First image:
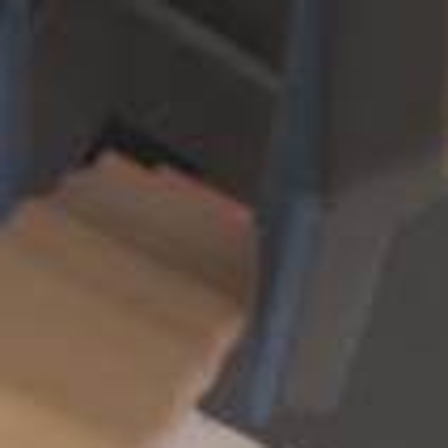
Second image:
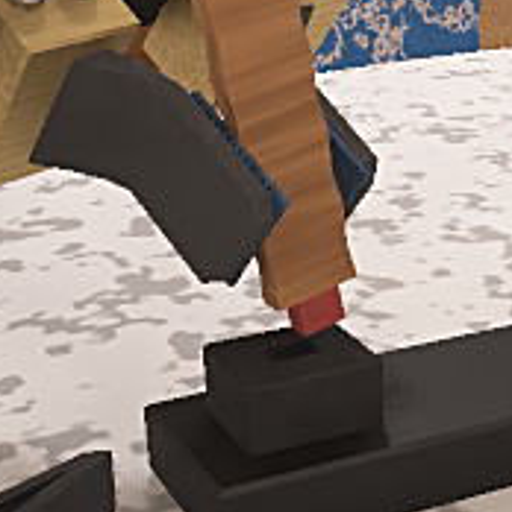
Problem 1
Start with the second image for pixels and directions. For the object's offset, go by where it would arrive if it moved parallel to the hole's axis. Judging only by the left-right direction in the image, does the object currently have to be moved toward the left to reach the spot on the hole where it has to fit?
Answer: Yes
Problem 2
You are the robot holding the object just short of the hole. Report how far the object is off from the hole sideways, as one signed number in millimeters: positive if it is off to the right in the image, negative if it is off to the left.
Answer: +3.7 mm
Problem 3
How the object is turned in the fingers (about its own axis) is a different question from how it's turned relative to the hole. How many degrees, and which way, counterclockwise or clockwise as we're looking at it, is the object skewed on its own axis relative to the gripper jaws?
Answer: 17.9 degrees clockwise
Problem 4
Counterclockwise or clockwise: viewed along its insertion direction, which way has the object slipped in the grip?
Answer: It has slipped clockwise in the grip.
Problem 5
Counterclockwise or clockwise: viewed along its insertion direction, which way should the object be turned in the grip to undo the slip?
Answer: It should be turned counterclockwise in the grip.
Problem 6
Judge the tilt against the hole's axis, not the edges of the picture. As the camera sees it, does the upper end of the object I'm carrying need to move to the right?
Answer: Yes
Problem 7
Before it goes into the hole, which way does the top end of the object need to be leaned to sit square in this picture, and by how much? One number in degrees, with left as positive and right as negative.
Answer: -9.9°
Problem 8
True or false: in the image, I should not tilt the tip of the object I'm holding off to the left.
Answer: False
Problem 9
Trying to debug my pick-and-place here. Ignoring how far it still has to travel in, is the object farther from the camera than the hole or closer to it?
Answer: Farther
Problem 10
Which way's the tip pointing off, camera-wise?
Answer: Away from the camera.
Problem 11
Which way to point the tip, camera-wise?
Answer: Toward the camera.
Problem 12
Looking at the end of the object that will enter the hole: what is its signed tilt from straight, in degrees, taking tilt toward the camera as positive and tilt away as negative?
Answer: -4.9°
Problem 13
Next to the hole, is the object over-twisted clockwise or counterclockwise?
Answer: counterclockwise
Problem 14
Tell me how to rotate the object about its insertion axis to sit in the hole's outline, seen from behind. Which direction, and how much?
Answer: Clockwise, 5.8 degrees
